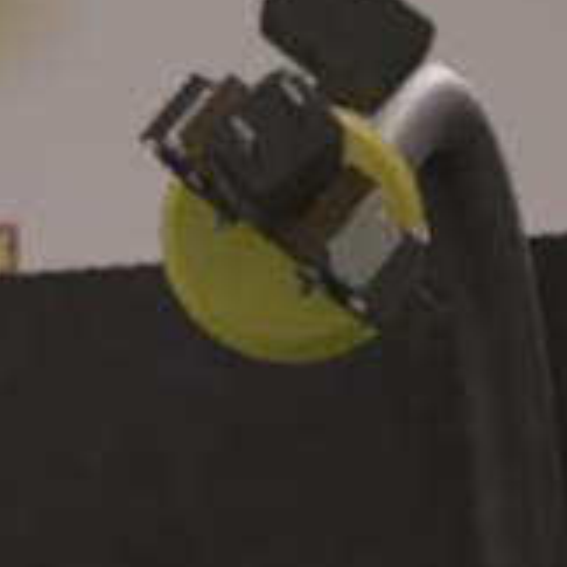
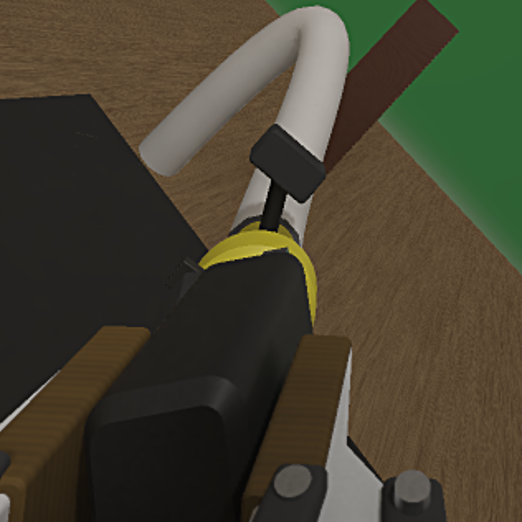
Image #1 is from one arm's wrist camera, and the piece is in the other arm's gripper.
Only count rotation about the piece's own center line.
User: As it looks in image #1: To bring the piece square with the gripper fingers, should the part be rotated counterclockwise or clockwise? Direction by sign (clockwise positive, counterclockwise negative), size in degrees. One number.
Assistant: -12
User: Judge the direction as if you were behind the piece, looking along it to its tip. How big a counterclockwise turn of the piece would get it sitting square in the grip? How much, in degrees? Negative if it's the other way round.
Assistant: -12
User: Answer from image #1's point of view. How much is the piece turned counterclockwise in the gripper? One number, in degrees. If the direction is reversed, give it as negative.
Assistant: -12
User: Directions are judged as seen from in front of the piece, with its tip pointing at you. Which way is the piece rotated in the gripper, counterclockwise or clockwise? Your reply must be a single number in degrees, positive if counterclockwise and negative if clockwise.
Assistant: -12
